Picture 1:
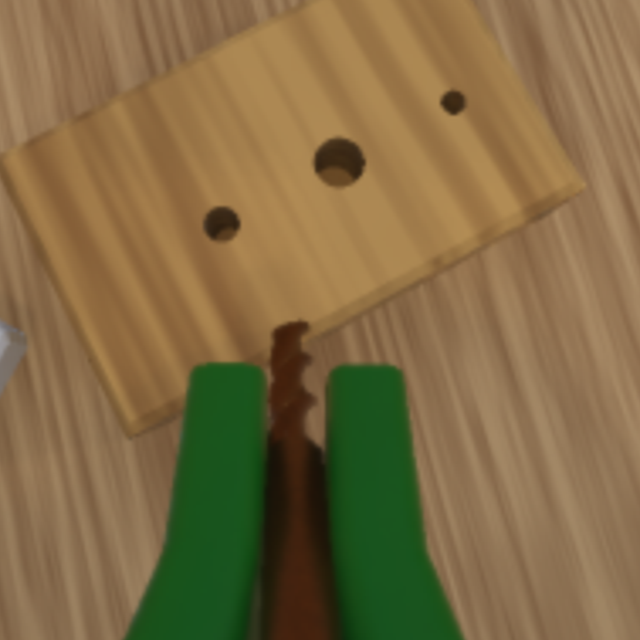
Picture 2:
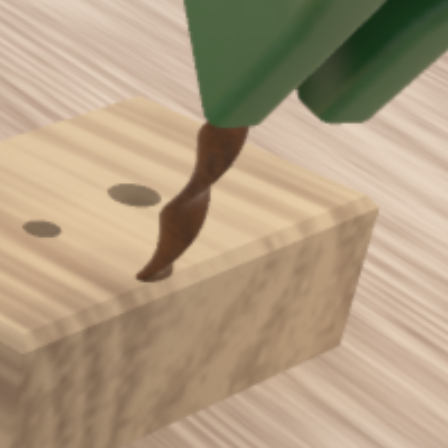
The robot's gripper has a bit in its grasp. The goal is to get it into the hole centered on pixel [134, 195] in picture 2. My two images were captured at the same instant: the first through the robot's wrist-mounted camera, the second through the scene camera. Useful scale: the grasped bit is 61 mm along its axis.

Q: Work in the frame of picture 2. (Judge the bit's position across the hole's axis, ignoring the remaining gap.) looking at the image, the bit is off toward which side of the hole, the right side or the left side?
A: the right side
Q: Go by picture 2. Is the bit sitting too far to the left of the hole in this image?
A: No
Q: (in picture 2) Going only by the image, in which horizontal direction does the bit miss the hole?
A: Rightward
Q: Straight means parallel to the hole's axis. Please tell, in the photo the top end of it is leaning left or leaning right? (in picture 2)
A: right
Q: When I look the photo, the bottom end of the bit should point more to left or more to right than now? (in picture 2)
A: right
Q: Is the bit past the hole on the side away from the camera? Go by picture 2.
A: No
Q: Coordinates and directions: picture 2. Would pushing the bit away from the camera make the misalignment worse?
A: No
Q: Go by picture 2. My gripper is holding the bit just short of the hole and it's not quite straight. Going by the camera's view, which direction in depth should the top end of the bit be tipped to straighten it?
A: Away from the camera
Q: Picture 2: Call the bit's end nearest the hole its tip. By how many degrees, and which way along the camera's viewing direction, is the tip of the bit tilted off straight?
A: 18° away from the camera
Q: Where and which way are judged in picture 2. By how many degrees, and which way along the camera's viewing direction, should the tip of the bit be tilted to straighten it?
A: 18° toward the camera
